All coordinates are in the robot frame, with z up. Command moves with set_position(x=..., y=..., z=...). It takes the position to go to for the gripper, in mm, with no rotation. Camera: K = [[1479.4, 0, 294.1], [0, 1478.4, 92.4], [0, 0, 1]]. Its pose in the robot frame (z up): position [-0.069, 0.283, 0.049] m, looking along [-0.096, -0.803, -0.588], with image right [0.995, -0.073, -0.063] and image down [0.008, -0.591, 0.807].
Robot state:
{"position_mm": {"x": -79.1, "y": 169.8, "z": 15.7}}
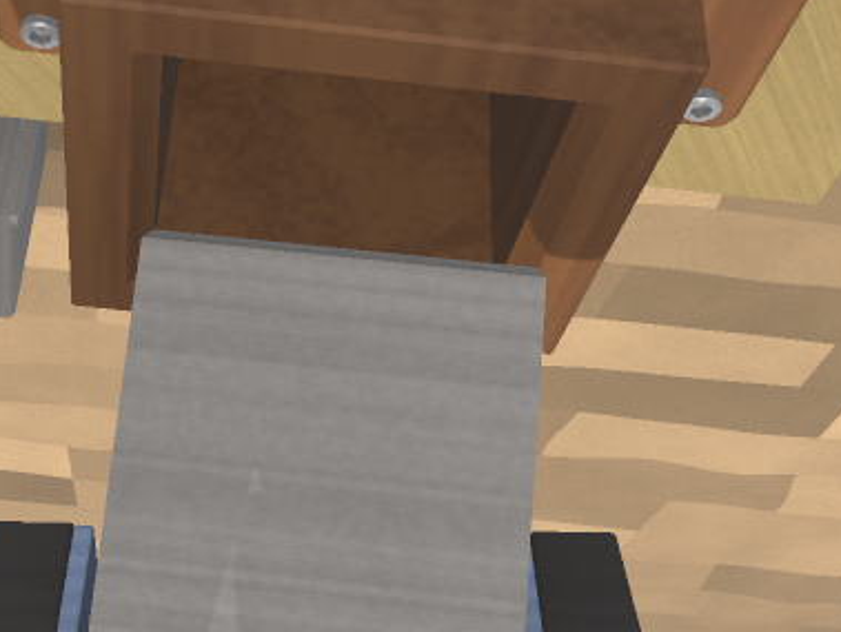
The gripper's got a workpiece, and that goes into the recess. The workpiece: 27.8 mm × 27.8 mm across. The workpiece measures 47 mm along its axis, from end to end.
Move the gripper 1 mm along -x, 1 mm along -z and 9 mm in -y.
set_position(x=-80.1, y=160.8, z=14.7)

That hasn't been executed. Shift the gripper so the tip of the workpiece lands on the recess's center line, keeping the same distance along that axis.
set_position(x=-79.3, y=170.0, z=15.7)
